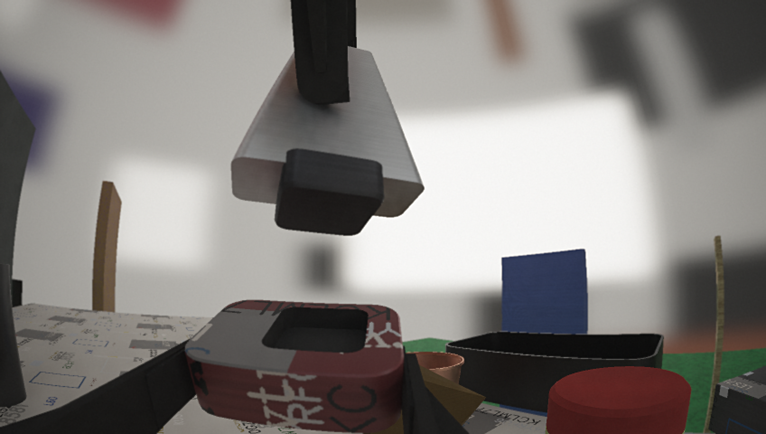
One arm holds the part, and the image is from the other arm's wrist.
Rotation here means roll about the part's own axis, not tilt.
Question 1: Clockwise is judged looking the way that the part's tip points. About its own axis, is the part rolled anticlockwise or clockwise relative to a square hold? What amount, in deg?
anticlockwise, 22°
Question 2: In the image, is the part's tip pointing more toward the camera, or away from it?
toward
